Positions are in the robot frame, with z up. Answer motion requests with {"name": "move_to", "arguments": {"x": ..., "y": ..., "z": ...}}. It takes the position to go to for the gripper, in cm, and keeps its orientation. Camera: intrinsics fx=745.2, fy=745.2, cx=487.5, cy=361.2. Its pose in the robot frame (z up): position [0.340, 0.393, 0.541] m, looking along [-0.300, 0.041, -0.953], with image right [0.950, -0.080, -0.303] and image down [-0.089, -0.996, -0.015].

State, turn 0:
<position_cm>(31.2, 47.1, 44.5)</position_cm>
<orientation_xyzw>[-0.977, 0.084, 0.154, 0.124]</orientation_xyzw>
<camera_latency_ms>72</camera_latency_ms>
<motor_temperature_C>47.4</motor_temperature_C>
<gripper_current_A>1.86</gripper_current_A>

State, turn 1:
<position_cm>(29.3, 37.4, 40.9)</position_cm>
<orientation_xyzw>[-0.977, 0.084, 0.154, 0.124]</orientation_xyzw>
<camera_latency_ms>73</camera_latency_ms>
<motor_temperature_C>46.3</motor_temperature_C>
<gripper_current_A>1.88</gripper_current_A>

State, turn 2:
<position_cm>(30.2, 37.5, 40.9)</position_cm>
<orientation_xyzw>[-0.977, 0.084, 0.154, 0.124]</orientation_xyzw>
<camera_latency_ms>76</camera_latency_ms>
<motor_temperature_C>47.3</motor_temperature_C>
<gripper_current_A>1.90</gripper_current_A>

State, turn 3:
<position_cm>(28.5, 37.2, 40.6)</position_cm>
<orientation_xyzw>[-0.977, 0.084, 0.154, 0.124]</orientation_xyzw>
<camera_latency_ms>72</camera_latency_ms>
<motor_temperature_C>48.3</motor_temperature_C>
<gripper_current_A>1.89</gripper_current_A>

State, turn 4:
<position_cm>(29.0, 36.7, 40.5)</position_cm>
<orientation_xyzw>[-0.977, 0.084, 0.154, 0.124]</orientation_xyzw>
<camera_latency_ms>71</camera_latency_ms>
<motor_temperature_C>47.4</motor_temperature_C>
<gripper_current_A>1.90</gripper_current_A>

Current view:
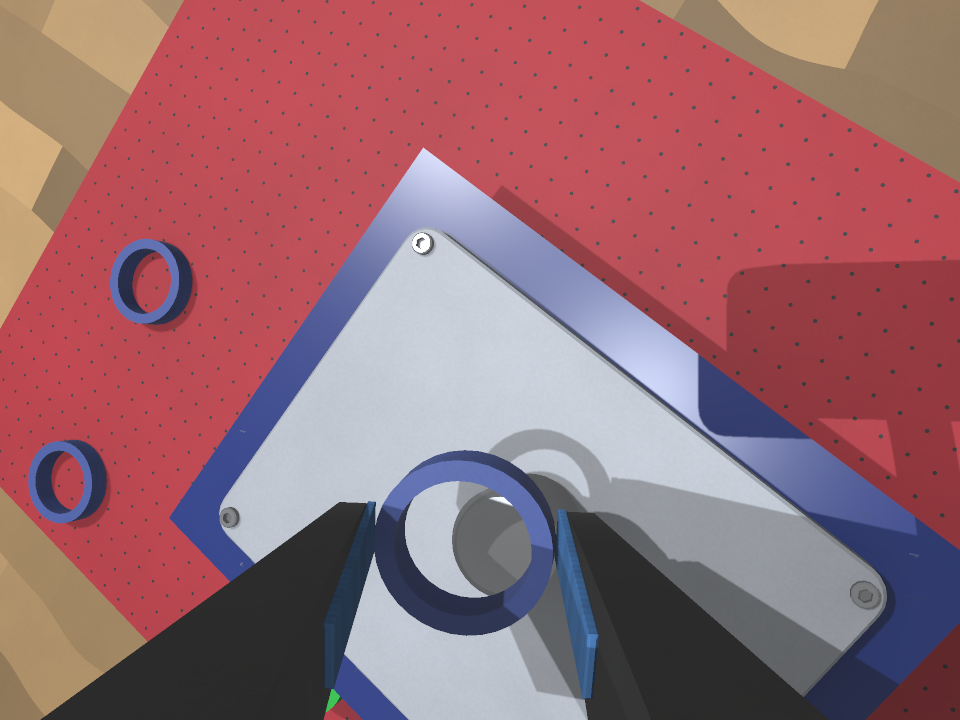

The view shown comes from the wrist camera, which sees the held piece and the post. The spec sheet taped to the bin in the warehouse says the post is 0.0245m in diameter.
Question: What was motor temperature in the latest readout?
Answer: 47.4 C
